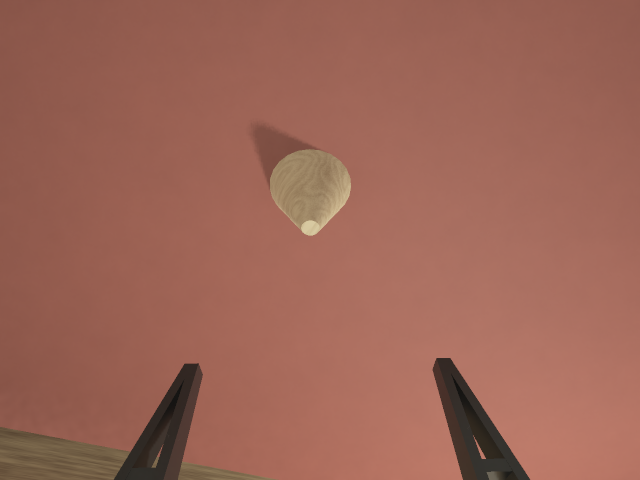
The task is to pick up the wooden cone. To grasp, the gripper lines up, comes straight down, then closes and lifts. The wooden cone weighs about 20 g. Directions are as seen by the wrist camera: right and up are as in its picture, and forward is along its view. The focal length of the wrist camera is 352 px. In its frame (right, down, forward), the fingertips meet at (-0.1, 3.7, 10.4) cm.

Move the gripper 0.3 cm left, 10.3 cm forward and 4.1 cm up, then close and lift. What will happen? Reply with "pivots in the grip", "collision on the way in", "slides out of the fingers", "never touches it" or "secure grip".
never touches it

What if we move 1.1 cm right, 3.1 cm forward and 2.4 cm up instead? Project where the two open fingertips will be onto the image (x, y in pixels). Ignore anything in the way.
(258, 276) and (437, 273)

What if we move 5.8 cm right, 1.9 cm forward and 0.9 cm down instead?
(385, 374) and (582, 370)

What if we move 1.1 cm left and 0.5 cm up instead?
(163, 352) and (397, 347)

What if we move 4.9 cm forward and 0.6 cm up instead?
(239, 314) and (397, 311)
